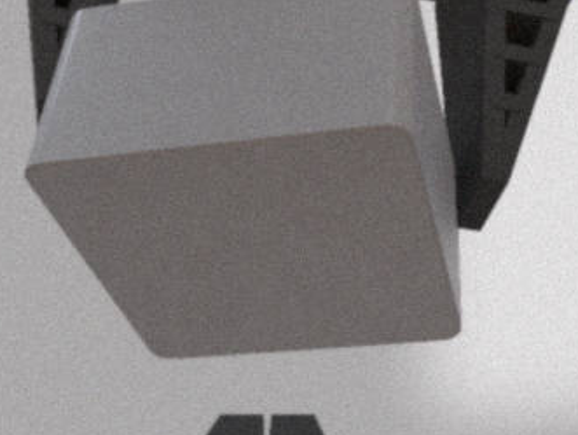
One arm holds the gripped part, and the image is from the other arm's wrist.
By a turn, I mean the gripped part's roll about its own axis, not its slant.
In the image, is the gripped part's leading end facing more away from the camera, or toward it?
toward
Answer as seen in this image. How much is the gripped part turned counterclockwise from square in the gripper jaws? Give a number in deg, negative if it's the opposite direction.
25
